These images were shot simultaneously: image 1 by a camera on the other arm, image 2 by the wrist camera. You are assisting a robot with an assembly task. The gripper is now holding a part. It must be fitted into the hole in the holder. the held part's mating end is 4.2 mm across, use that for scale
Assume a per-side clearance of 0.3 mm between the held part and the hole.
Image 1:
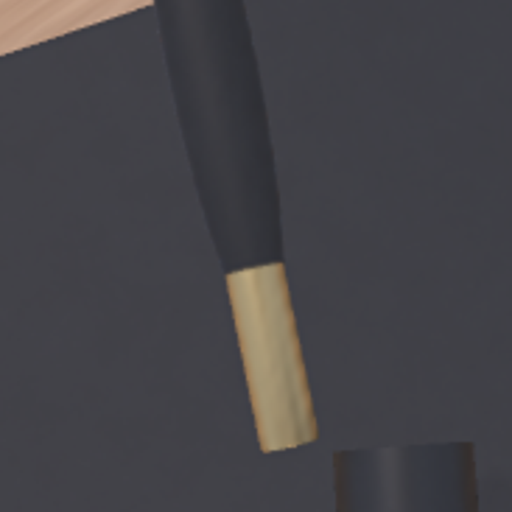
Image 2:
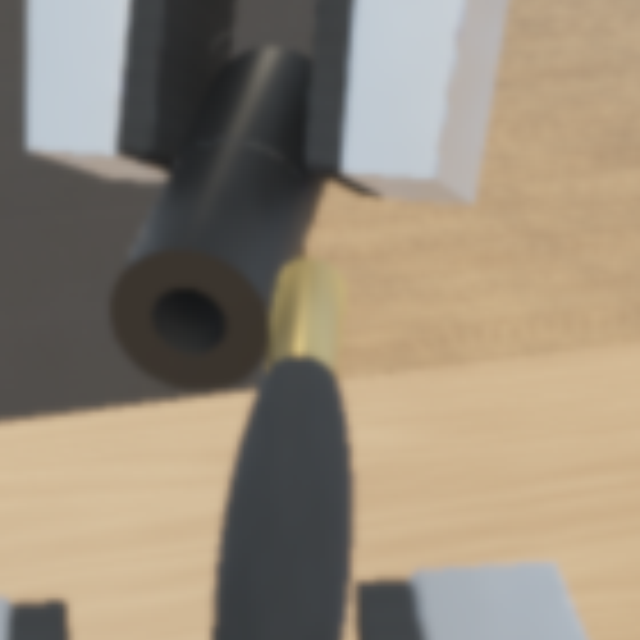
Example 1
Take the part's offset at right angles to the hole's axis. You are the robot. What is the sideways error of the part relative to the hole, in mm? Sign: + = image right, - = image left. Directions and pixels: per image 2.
+6 mm

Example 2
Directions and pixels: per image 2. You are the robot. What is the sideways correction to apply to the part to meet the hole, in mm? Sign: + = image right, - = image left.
-6 mm

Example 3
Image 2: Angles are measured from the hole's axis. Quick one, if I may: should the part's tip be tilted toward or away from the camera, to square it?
Toward

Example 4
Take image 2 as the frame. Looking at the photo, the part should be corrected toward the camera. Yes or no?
No

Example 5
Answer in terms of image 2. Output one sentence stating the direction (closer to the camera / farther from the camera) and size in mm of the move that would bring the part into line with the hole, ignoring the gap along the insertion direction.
Move it 6 mm farther from the camera.

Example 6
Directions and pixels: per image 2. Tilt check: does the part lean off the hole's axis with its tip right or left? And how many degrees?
6° left

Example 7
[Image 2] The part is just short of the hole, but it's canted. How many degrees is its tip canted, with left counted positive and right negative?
+6°
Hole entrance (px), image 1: [403, 447]
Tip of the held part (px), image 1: [290, 444]
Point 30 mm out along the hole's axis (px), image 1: [375, 53]
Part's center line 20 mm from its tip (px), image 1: [233, 171]
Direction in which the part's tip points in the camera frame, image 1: [0.22, 0.97, -0.14]
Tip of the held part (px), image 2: [310, 288]
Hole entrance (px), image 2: [189, 321]
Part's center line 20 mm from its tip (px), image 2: [294, 458]
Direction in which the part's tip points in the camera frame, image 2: [0.09, -0.25, 0.96]
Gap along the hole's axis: 1 mm
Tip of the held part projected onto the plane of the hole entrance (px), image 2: [313, 282]
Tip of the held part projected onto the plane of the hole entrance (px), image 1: [291, 454]

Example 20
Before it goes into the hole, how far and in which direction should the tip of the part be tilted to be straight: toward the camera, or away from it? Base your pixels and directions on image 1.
6° toward the camera

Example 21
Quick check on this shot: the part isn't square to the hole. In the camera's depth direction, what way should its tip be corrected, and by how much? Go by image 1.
Toward the camera, 6°
